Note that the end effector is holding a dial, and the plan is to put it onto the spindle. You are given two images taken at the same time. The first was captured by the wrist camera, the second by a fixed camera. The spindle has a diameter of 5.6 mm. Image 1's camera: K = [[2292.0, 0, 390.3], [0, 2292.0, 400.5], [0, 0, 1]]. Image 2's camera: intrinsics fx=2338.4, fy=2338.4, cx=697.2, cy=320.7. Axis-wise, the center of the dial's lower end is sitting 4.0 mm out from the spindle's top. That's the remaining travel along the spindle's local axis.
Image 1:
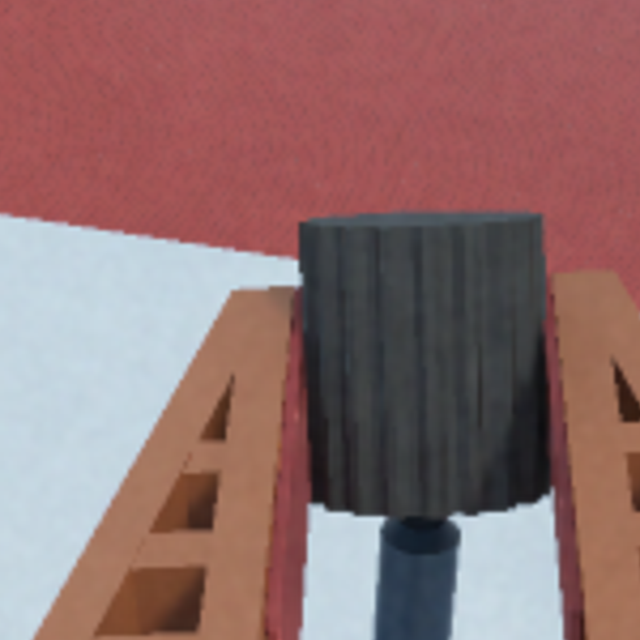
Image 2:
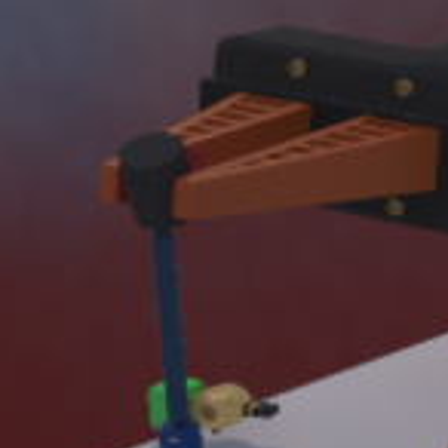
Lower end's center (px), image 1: [429, 495]
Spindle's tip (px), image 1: [421, 517]
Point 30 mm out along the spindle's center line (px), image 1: [455, 119]
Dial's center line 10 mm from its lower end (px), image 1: [424, 346]
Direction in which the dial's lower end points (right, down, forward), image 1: [0.03, 0.99, 0.14]
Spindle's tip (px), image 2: [162, 230]
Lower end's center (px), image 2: [167, 211]
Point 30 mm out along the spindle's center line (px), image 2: [152, 109]
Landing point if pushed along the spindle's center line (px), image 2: [169, 227]
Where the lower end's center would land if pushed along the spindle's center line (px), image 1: [424, 544]
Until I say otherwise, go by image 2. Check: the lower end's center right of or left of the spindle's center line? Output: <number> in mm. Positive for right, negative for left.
1.6
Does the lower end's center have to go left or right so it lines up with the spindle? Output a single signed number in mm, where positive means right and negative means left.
-1.6
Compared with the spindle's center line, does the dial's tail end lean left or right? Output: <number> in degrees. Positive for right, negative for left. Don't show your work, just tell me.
-8.9
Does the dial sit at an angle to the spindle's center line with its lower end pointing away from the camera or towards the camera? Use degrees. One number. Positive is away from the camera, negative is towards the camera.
22.3
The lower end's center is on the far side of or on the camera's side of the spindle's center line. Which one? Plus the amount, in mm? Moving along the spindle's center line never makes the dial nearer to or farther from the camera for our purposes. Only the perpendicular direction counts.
2.7 mm to the far side
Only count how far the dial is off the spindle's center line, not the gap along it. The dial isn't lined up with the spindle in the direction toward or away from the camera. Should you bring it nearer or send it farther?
Nearer
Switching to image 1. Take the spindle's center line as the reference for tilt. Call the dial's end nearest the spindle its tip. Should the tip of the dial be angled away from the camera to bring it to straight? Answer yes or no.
yes
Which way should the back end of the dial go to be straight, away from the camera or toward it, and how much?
Toward the camera, 23.1 degrees.
